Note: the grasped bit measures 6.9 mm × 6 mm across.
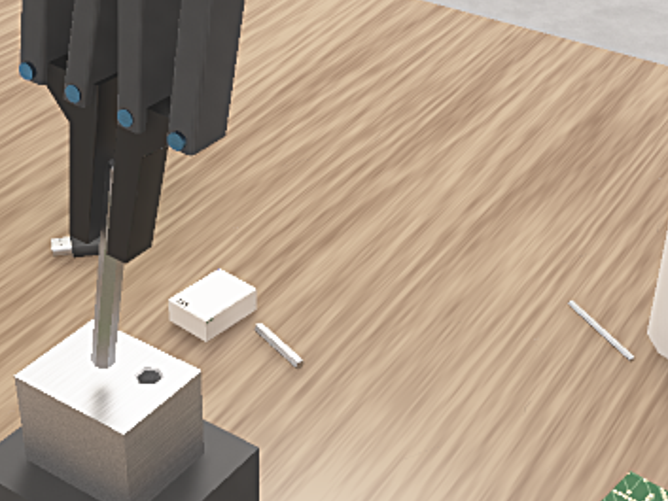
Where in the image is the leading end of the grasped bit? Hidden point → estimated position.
(102, 362)
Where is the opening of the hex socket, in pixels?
(149, 375)
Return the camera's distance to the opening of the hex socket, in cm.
38.7 cm
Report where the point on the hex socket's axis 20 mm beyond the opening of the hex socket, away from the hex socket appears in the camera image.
(145, 321)
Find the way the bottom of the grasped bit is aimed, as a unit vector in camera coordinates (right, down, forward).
[-0.16, 0.80, 0.57]
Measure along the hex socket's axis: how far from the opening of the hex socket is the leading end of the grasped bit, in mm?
6 mm
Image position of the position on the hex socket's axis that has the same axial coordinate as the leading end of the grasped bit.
(148, 358)
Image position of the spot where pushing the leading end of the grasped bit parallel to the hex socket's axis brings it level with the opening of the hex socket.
(104, 379)
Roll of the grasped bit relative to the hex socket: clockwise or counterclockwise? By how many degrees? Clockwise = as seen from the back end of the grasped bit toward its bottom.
Can't tell exactly from this view: probably between 17 degrees clockwise and 13 degrees counterclockwise. I'd look again from closer, or from another side.
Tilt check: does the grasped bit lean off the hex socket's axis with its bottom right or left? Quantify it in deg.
Left, 8 degrees
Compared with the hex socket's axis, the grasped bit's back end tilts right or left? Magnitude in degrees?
Right, 8 degrees
